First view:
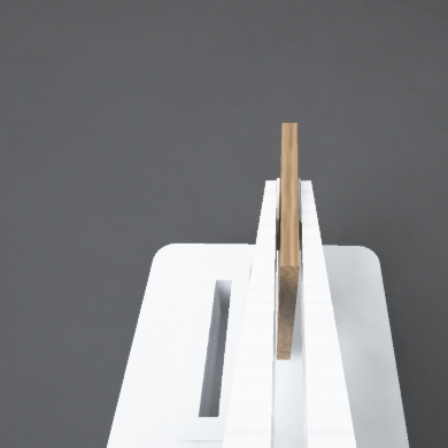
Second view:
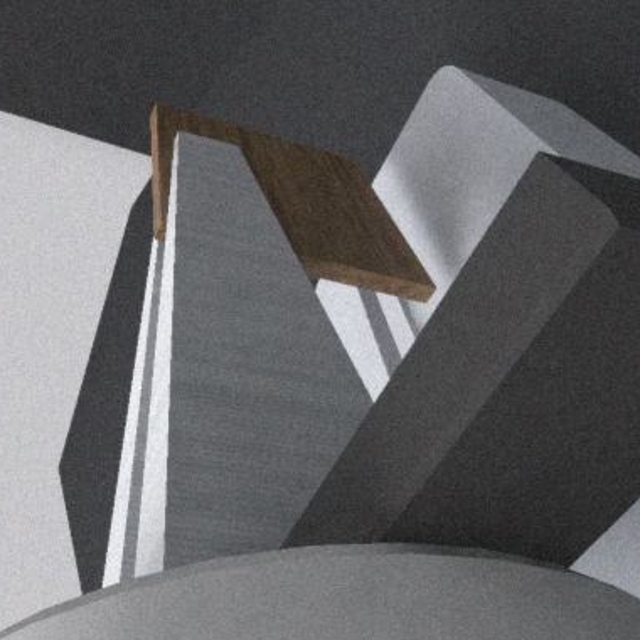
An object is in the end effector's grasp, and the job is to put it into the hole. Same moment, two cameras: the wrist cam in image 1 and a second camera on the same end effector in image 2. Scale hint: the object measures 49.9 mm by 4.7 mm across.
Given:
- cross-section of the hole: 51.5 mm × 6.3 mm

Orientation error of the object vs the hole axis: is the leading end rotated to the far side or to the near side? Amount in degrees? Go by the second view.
far side, 5 deg
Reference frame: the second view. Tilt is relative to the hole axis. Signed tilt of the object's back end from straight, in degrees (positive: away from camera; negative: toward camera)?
-5°
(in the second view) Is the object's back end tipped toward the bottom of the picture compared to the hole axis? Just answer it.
yes
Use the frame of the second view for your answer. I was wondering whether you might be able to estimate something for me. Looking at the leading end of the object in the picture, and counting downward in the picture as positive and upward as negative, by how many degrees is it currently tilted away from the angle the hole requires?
-2°
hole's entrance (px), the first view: (217, 340)
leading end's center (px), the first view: (283, 292)
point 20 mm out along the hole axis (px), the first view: (212, 310)
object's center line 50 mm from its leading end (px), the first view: (288, 212)
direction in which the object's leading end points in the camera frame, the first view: [-0.03, 0.65, 0.76]
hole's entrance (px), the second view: (385, 342)
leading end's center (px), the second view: (385, 220)
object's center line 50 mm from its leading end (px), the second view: (205, 172)
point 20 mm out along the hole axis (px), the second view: (310, 320)
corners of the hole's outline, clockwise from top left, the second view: (362, 259), (432, 438), (418, 458), (352, 275)
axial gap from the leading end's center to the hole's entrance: 6 mm
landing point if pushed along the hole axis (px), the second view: (406, 227)
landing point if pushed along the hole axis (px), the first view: (283, 301)
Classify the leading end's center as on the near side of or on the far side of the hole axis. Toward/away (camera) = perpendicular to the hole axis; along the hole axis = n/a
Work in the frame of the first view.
far side
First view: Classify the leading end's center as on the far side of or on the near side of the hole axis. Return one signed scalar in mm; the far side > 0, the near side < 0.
13
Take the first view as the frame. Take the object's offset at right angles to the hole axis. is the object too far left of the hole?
no
